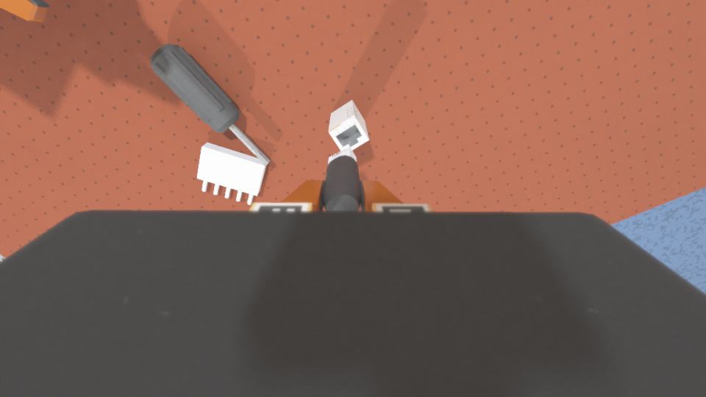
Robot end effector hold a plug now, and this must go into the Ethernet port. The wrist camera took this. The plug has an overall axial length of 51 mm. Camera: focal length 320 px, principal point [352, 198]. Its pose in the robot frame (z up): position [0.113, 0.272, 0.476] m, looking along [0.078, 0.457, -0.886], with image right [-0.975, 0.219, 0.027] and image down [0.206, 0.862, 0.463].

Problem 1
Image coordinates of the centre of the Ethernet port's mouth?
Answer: [348, 136]
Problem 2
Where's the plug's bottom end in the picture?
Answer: [342, 157]
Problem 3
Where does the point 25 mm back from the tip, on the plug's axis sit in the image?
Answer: [342, 177]
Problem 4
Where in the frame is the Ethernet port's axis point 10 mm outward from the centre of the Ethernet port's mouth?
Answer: [349, 141]
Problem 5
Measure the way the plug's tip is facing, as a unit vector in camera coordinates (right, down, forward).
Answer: [-0.03, -0.46, 0.89]
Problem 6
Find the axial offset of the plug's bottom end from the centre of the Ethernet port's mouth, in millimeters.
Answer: 18.7
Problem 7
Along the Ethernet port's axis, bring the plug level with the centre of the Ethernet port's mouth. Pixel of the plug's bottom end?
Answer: [342, 145]
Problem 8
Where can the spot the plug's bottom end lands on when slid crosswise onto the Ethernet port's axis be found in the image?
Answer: [349, 147]
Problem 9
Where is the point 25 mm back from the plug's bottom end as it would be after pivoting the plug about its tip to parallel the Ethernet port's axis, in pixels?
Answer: [342, 177]
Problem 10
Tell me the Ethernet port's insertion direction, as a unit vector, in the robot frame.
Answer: [0.00, 0.00, -1.00]
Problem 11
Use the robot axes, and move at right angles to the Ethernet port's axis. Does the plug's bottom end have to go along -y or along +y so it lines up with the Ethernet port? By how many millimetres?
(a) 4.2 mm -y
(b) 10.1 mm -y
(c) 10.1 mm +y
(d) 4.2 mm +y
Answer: a
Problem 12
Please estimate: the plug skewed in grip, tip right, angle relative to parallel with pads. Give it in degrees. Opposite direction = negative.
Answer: 0
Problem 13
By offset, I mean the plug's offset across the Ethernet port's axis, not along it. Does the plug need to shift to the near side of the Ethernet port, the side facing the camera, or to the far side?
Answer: near
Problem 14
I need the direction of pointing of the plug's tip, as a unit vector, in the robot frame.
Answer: [0.00, 0.00, -1.00]
